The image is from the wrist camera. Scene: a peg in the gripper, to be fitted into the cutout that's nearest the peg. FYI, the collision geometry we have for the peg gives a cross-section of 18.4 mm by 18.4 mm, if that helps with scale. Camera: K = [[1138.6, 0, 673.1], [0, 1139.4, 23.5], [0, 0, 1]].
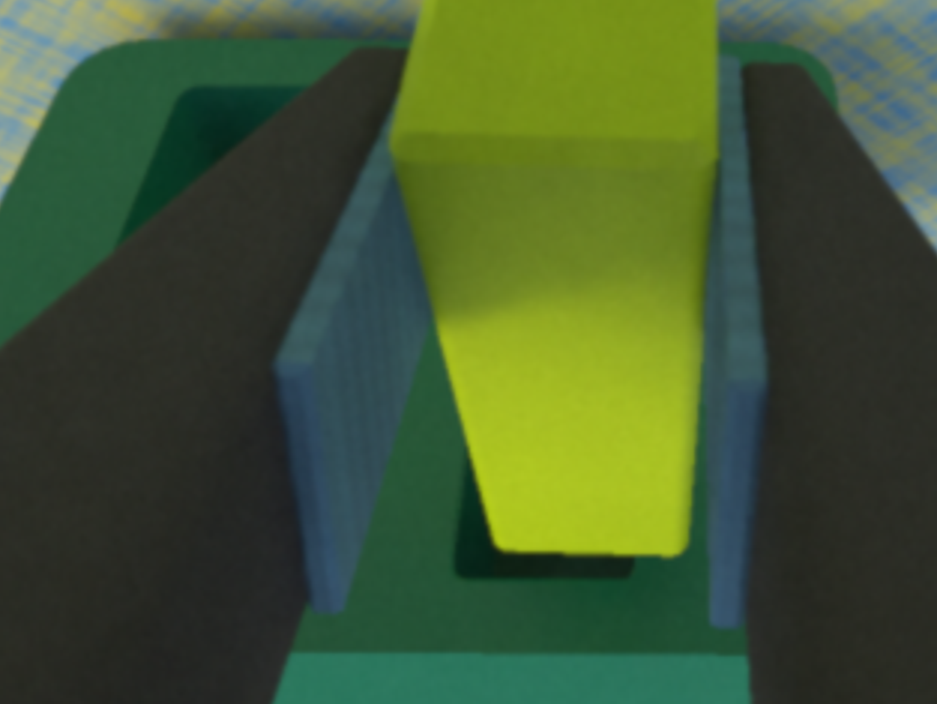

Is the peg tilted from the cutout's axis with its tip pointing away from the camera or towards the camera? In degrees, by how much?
away, 1 deg

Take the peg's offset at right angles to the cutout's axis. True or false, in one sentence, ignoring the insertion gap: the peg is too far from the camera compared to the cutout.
False, it is not too far from the camera.

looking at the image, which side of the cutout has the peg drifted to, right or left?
right

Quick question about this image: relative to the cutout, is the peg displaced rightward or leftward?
It's displaced rightward.

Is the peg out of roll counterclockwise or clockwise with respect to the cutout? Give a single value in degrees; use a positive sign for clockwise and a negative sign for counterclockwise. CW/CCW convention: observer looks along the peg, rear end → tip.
+1
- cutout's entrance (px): [549, 486]
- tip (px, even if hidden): [596, 460]
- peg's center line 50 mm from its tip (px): [573, 157]
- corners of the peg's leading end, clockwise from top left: [525, 382], [678, 387], [675, 546], [506, 541]
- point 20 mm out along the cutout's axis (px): [533, 398]
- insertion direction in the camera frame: [0.00, 0.71, 0.71]
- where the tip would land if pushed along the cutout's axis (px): [601, 505]
